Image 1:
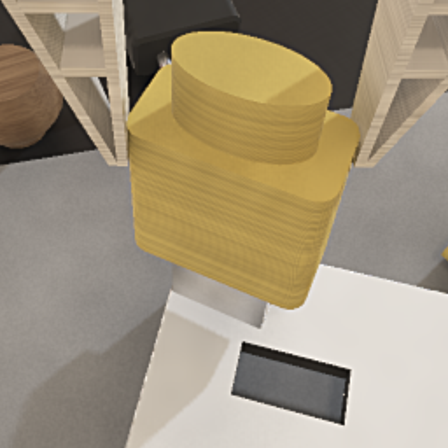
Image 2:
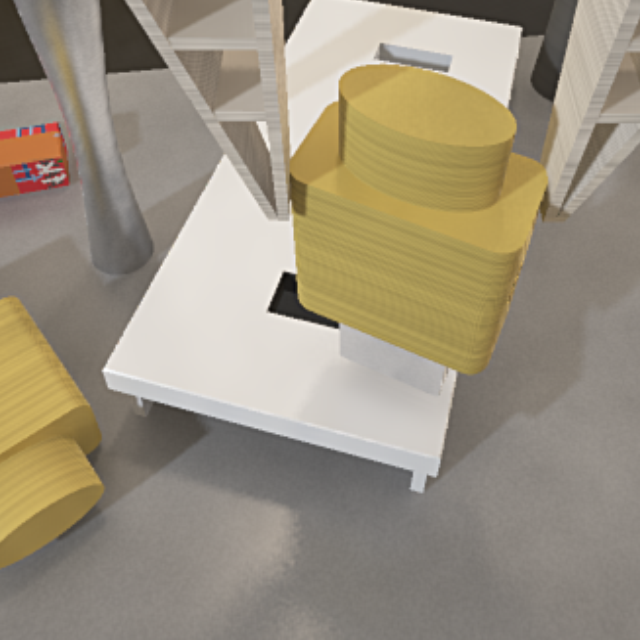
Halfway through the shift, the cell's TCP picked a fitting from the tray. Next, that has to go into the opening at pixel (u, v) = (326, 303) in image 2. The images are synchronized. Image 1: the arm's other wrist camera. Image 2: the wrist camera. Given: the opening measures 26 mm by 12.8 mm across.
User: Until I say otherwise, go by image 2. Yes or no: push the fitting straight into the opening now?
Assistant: No. Tilt the fitting's tail end 5° away from the camera, pivoting on its bottom. Roll it 10° counterclockwise, as seen from its tail end. Move the fitting 16.6 mm left and 17.7 mm away from the camera. Then push it straight in.
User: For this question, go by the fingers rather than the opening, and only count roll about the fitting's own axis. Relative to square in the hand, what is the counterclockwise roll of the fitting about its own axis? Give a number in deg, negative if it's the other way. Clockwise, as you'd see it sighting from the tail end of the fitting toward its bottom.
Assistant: -25
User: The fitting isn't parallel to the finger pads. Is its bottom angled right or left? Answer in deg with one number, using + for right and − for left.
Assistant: 0
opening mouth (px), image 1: (291, 381)
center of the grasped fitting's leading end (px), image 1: (223, 294)
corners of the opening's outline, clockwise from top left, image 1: (242, 341), (351, 369), (344, 425), (230, 394)
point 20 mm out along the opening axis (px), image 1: (302, 354)
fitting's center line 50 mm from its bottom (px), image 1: (237, 168)
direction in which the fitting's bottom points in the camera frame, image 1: [0.00, 0.66, 0.76]
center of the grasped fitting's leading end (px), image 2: (396, 358)
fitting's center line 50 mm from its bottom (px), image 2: (412, 217)
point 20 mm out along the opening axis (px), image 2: (327, 248)
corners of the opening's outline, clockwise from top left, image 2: (283, 270), (385, 294), (373, 337), (266, 311)
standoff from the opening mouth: 6.0 mm
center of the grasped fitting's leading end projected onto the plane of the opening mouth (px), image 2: (394, 373)
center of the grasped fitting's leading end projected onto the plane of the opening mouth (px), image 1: (222, 303)
